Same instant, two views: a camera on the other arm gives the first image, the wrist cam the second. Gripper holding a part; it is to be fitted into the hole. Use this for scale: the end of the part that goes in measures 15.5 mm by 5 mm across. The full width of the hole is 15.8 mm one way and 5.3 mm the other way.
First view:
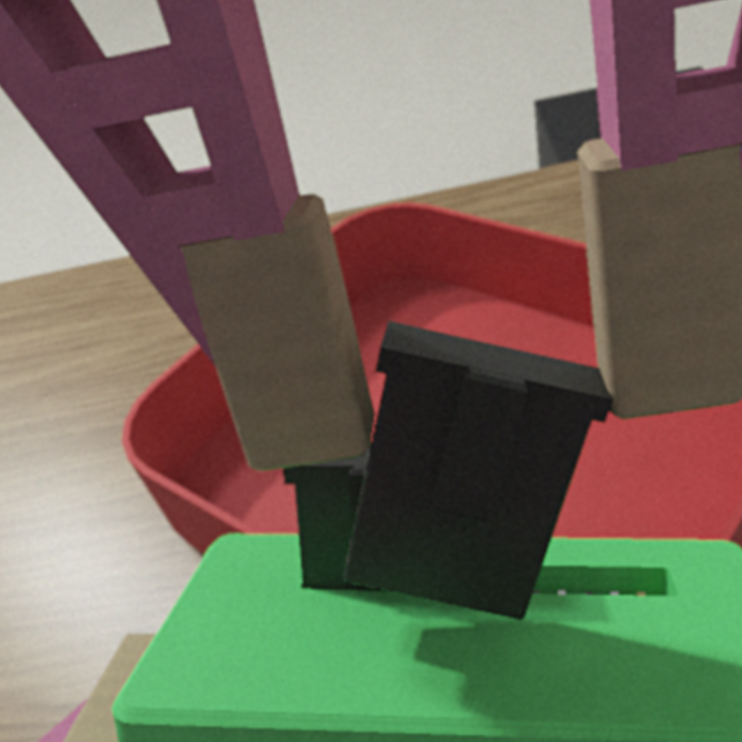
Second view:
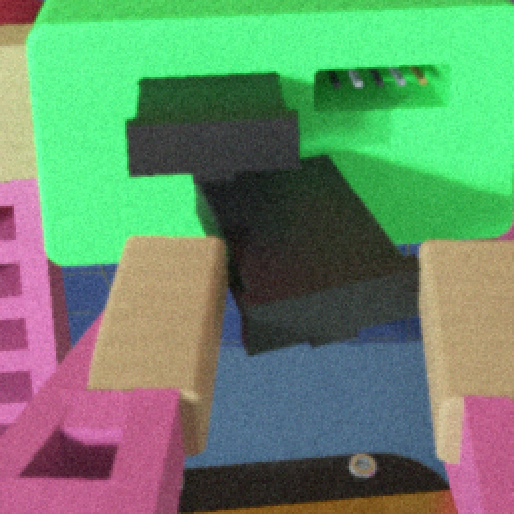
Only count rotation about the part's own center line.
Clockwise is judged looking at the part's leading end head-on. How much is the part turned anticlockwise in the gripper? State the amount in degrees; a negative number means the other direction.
+2
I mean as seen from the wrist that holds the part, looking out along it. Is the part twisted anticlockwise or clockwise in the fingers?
Clockwise
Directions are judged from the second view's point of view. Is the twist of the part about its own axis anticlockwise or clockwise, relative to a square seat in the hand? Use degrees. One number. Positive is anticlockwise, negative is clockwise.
-2
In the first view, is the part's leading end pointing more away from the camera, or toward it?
Away
